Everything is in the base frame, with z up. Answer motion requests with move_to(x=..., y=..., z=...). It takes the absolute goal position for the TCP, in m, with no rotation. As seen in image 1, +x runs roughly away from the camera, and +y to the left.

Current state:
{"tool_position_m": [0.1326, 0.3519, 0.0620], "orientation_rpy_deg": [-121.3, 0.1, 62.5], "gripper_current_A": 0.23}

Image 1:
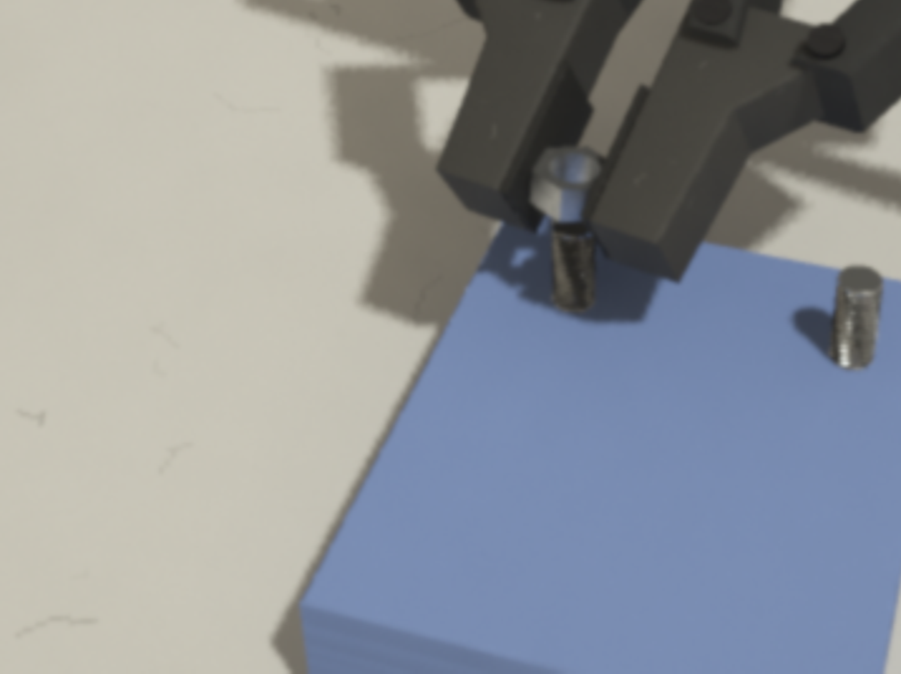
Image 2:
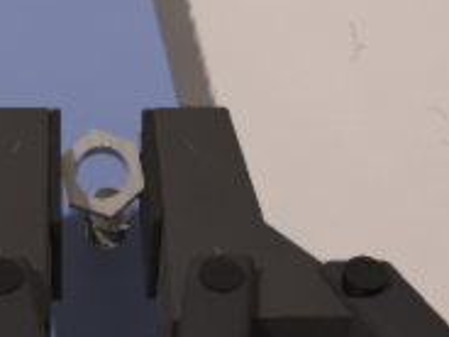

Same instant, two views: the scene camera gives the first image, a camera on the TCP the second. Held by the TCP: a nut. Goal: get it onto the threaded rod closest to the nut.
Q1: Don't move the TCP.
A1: move_to(x=0.1326, y=0.3519, z=0.0620)
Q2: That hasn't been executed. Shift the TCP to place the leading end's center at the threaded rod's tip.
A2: move_to(x=0.1352, y=0.3518, z=0.0561)
